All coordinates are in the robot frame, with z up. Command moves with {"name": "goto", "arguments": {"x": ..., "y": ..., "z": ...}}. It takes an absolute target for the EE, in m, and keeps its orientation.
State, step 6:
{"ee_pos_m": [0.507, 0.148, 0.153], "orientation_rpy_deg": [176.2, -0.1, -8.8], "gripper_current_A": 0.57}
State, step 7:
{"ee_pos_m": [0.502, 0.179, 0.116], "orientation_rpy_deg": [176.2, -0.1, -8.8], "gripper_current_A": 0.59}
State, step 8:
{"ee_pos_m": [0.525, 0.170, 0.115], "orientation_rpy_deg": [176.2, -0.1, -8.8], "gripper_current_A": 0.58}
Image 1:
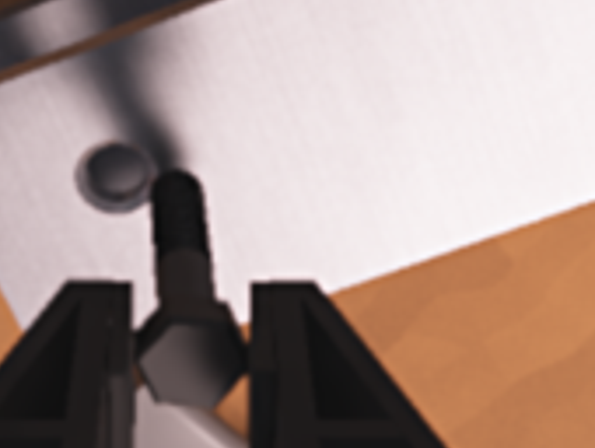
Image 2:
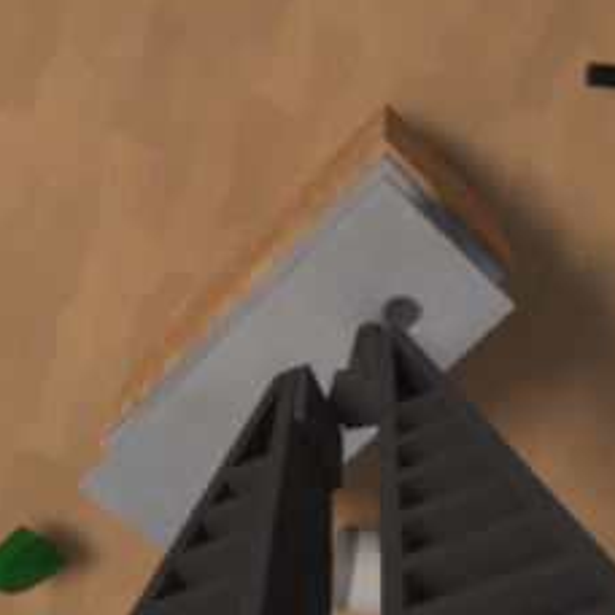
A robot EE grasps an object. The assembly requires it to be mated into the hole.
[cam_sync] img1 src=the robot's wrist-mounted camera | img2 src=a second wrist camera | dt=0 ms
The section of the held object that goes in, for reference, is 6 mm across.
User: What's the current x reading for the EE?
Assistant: 0.525 m
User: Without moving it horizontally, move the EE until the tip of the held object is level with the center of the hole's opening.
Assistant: {"name": "goto", "arguments": {"x": 0.525, "y": 0.170, "z": 0.111}}
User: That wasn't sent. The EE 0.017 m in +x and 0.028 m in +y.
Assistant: {"name": "goto", "arguments": {"x": 0.542, "y": 0.198, "z": 0.115}}
